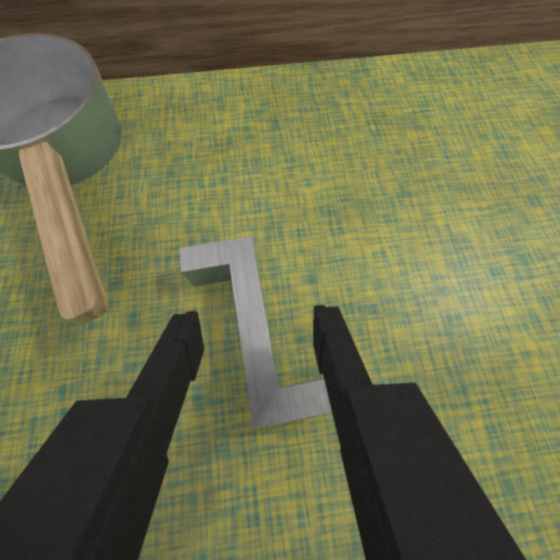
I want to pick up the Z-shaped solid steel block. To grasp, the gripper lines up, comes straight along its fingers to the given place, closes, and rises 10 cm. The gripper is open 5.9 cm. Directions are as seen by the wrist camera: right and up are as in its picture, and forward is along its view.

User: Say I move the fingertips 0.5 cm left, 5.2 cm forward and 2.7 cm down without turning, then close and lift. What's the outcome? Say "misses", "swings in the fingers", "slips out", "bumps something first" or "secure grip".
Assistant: bumps something first
